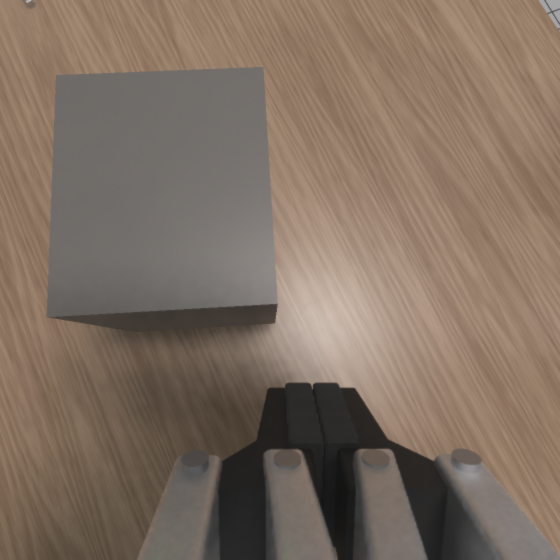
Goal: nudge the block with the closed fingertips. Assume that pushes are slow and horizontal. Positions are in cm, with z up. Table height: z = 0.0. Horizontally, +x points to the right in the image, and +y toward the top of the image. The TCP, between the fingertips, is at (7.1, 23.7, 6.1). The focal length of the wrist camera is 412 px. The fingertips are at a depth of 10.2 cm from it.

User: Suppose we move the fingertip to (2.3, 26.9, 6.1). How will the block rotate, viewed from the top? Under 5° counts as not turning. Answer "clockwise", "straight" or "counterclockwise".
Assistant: clockwise

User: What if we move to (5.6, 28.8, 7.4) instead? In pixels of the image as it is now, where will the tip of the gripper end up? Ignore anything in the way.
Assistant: (251, 211)

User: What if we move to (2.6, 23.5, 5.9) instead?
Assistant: (130, 435)

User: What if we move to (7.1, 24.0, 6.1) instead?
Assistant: (310, 413)

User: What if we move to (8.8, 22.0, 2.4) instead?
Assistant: (353, 460)

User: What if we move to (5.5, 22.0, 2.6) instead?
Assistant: (250, 463)

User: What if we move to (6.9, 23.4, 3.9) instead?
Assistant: (298, 426)
